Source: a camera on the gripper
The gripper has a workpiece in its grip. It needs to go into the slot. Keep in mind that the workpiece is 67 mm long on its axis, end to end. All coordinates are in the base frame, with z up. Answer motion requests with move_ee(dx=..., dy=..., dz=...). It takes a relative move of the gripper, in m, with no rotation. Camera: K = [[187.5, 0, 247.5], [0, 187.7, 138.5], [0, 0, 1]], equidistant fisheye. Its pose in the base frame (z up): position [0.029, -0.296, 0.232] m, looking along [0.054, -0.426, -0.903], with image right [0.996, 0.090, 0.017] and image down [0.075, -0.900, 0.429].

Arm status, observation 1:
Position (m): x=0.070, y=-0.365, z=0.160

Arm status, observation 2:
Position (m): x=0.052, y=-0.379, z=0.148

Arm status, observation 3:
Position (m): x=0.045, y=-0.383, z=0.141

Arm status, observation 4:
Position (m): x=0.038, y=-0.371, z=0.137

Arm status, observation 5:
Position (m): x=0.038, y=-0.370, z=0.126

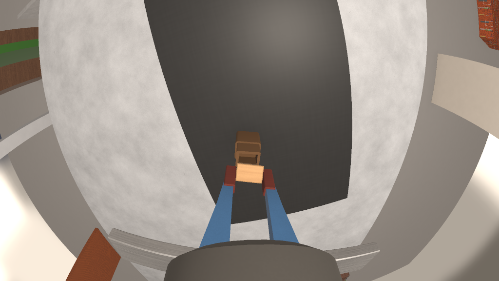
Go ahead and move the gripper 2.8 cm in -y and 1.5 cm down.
move_ee(dx=0.000, dy=-0.028, dz=-0.015)
